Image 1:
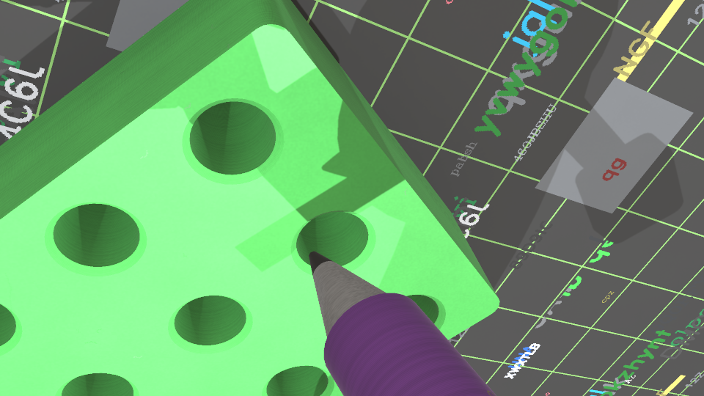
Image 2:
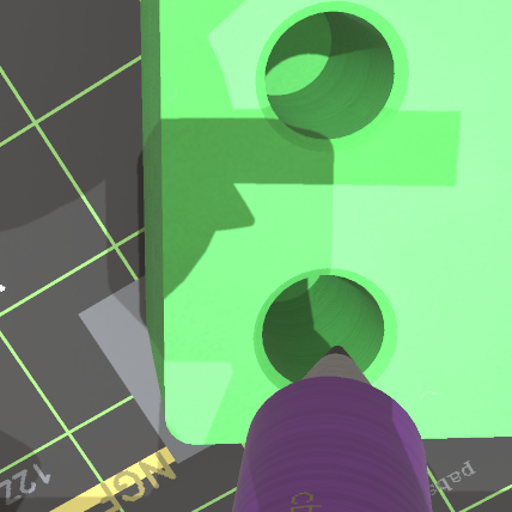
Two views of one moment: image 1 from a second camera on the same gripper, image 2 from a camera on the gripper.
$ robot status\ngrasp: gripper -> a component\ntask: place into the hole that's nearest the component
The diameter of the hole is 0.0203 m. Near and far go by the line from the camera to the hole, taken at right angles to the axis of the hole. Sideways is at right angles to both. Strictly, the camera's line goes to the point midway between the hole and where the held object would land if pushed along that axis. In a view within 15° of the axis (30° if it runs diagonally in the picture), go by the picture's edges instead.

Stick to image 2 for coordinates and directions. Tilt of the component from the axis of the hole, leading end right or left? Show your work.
Leading end at [337, 352]
30 mm back along its center line: [333, 462]
If it were straight, that would be at [405, 463]
The difference has a component of 61.3 px left
At about 9.49 px/mm, that's 61.3 / 9.49 = 6.5 mm
Its tail end leans asin(6.5 / 30) = 13° that way, so its leading end points right
=> Right
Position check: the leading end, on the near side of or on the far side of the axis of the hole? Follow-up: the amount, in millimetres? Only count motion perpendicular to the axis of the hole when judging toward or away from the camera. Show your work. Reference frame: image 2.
Image 2: leading end at [337, 352], hole at [325, 336]
Image 1: leading end at [313, 255], hole at [233, 143]
Let g be the gap along the axis, d the offset away from image 2's camera, and s the offset to the right in image 2
s ≈ 0.3 mm
In image 2 it looks 2.5 mm out along the axis: 0.43 g + 0.9 d = 2.5
In image 1 it looks 24.8 mm out along the axis: 0.53 g - 0.41 d + 0.75 s = 24.8
Solving: g = 35.4 mm, d = -14.1 mm
=> Near side, 14.1 mm
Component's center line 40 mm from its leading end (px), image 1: [405, 382]
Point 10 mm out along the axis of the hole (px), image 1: [237, 166]
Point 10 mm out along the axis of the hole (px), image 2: [340, 360]
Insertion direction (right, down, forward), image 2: [0.03, -0.25, 0.97]
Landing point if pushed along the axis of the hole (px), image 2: [285, 266]
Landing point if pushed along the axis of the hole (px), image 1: [287, 160]
